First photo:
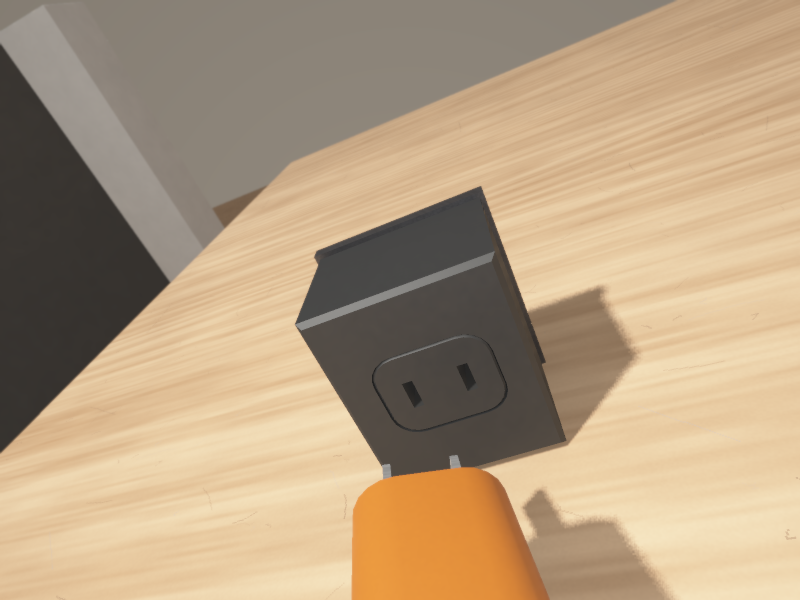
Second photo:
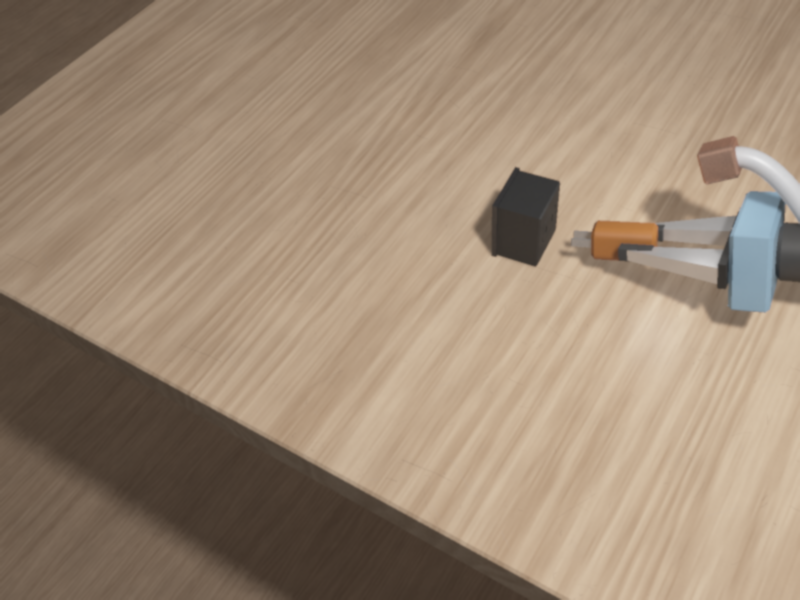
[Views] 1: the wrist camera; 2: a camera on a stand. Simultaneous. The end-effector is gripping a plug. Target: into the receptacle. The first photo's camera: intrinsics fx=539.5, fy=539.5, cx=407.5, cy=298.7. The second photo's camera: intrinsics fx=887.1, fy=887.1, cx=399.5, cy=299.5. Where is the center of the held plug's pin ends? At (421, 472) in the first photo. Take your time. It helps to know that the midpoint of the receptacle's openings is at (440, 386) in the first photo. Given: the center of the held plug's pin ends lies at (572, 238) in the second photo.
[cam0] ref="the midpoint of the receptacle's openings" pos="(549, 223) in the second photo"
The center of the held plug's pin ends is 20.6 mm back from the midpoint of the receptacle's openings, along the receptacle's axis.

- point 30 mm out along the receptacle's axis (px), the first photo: (444, 496)
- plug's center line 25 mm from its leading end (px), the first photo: (440, 577)
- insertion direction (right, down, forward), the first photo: [0.02, -0.49, 0.87]
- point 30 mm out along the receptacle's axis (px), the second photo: (587, 234)
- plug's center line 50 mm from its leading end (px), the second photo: (640, 242)
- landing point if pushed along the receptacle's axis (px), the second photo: (546, 230)
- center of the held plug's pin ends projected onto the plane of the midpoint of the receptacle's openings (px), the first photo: (421, 402)
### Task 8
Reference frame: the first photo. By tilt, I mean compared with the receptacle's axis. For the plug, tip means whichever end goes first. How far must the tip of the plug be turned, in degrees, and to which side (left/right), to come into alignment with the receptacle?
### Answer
7 degrees, right
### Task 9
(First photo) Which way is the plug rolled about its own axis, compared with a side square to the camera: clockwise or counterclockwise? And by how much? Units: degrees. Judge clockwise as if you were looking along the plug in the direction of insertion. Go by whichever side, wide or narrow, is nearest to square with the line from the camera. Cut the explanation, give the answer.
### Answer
clockwise, 4 degrees
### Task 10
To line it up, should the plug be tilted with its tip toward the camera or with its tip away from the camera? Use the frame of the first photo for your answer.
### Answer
Tilt it 11° with its tip toward the camera.
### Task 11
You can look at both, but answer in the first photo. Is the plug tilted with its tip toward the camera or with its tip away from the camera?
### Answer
It's tilted 11° with its tip away from the camera.
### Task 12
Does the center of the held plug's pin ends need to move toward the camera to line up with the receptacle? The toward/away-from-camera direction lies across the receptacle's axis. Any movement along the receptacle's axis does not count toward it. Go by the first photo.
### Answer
yes
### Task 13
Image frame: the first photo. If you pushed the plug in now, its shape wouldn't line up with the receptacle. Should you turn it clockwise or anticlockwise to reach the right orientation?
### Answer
Turn it anticlockwise.
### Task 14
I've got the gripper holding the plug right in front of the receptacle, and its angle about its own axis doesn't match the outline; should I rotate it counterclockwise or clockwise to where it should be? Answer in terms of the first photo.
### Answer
Rotate it 18° counterclockwise.
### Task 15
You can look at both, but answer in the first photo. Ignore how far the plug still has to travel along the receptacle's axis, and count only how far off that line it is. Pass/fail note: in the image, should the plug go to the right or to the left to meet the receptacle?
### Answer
To the right
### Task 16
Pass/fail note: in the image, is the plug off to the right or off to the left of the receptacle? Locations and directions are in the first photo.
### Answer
Off to the left
